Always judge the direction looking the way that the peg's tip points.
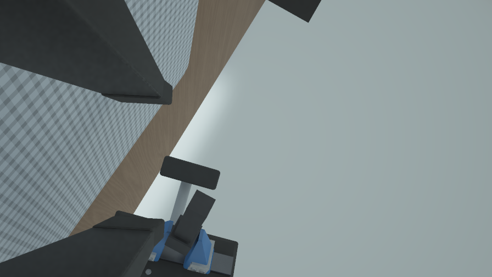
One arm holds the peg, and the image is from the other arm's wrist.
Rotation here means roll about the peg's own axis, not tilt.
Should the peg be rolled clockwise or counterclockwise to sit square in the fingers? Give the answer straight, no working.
clockwise

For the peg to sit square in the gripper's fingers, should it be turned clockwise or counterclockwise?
clockwise
